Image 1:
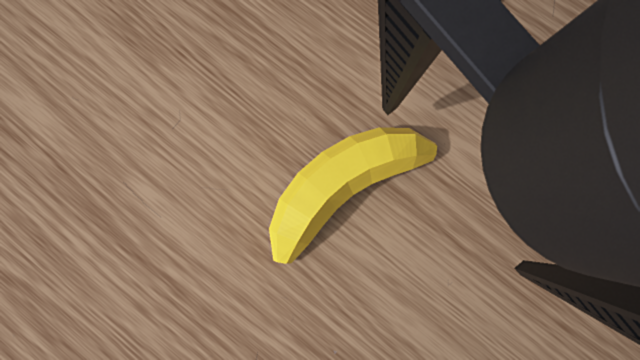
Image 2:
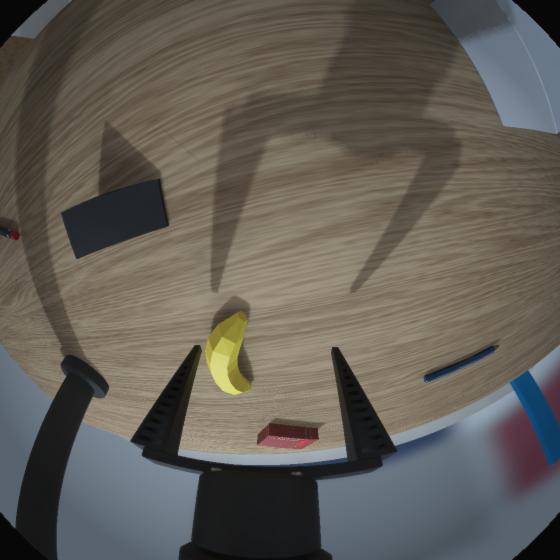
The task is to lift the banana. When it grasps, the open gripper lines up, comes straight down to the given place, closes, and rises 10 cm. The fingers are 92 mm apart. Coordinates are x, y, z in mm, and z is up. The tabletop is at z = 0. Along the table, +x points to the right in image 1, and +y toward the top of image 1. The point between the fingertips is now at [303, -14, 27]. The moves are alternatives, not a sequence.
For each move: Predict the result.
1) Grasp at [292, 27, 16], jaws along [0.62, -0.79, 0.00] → The fingers miss it, and close on air.
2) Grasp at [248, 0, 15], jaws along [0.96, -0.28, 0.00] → It slips out of the fingers as they lift.
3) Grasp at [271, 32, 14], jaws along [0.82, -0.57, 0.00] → The fingers miss it, and close on air.
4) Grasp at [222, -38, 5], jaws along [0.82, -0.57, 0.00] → It's held firmly, and lifts cleanly.
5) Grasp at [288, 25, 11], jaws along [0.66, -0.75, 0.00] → A finger catches its edge, and pushes it aside.
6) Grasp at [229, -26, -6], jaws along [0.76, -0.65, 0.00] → A finger hits the table on the way in.
